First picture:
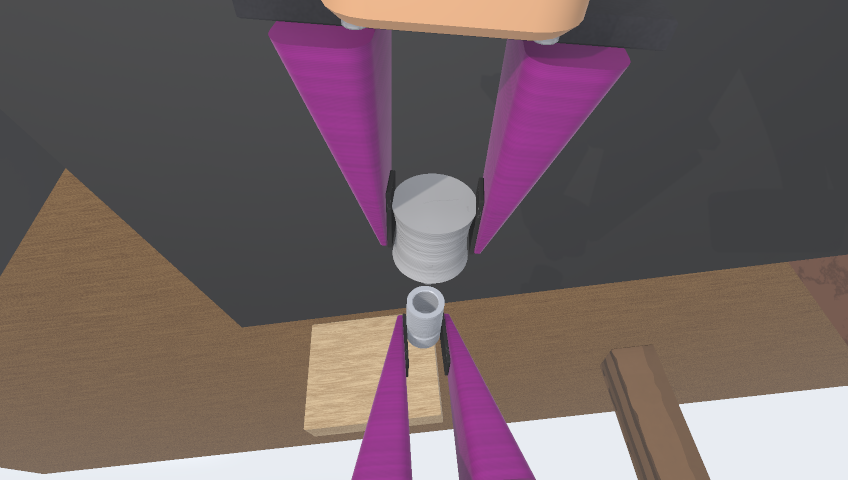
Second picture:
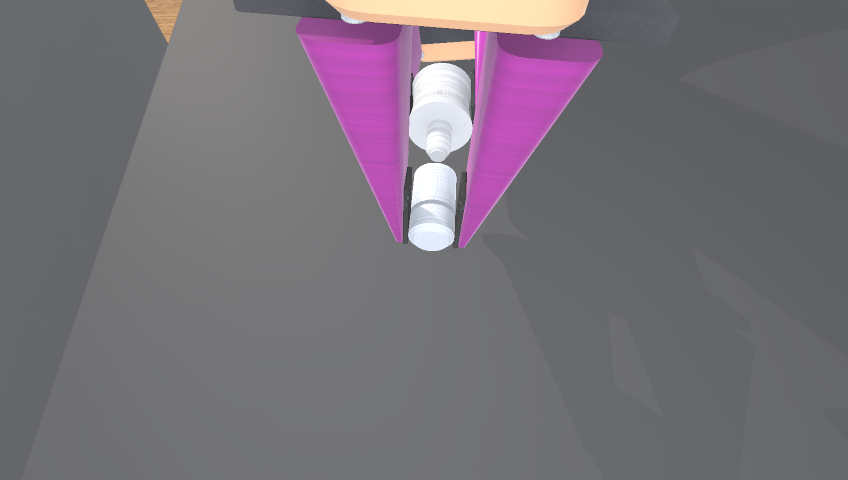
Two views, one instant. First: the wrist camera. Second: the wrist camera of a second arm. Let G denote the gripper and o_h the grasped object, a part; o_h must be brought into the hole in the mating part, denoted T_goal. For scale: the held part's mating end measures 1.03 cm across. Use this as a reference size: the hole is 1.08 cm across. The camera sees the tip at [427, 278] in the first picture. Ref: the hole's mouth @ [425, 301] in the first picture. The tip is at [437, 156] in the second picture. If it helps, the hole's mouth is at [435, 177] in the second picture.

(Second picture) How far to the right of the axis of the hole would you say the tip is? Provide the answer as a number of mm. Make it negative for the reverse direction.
0
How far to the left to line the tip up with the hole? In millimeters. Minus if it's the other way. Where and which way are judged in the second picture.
0
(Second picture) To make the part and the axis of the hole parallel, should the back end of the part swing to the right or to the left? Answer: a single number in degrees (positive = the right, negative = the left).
0
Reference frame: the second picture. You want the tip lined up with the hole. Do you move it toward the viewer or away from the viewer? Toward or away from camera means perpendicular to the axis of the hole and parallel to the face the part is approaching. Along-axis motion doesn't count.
toward
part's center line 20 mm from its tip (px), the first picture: [430, 245]
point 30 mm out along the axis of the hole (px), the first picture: [429, 257]
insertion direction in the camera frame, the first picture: [-0.04, 0.65, 0.76]
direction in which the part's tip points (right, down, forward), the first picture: [-0.04, 0.65, 0.76]
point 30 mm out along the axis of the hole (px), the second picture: [438, 124]
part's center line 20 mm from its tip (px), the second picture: [440, 123]
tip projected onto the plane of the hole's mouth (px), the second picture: [436, 181]
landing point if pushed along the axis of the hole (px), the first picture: [426, 296]
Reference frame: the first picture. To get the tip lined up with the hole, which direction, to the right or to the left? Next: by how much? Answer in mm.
0 mm
